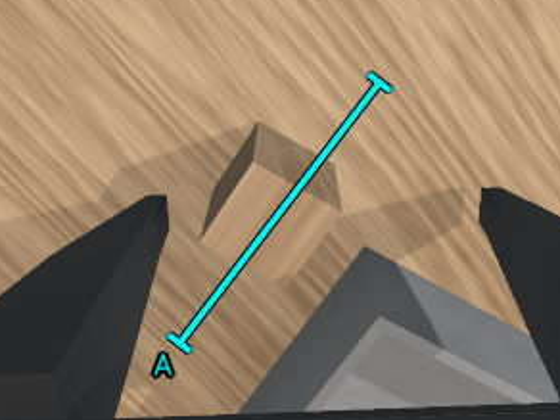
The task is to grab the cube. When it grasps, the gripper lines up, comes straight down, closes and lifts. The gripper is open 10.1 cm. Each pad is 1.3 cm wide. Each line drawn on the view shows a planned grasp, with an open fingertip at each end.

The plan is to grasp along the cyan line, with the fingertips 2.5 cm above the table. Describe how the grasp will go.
It's held firmly, and lifts cleanly.
